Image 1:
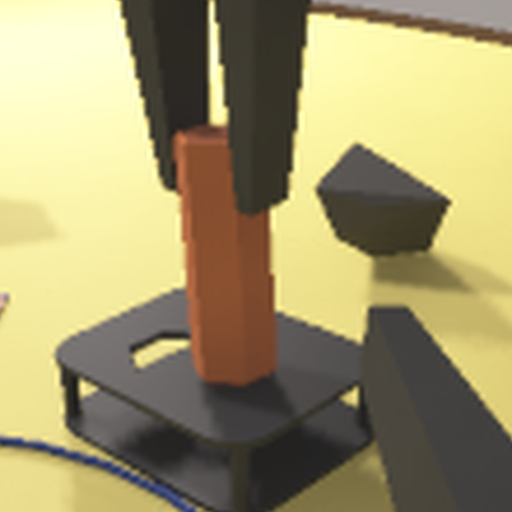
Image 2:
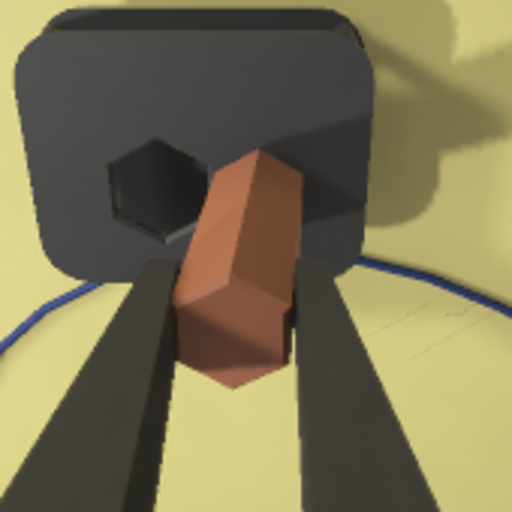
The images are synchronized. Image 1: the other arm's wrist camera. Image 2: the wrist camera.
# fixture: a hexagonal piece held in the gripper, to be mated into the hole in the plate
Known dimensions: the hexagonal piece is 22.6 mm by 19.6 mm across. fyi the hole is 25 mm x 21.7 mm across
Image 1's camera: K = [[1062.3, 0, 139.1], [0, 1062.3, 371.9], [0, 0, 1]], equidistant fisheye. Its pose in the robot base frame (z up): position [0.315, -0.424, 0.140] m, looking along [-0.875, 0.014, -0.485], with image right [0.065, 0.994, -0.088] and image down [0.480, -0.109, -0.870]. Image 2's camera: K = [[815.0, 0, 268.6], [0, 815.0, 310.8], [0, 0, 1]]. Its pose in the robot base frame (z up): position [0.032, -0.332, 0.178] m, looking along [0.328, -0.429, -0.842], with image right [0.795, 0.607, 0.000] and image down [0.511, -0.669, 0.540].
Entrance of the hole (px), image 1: [174, 351]
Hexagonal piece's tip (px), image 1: [235, 370]
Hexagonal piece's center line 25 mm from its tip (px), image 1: [229, 278]
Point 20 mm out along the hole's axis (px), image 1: [168, 284]
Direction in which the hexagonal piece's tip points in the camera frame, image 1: [0.09, 0.91, 0.41]
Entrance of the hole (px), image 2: [161, 192]
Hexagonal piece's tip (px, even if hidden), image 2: [259, 194]
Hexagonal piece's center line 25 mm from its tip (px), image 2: [250, 240]
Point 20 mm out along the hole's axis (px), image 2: [150, 231]
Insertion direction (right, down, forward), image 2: [0.00, -0.54, 0.84]
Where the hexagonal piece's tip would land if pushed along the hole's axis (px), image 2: [259, 190]
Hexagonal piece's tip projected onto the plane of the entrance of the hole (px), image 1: [235, 377]

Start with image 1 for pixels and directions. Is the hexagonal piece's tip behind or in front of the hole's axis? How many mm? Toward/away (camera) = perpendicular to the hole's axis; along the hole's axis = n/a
16.6 mm in front

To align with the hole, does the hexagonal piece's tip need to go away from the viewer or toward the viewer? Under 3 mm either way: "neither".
Away

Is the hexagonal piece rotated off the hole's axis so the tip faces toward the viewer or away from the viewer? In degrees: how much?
5 deg toward

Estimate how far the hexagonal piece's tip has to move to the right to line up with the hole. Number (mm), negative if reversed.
-15.7
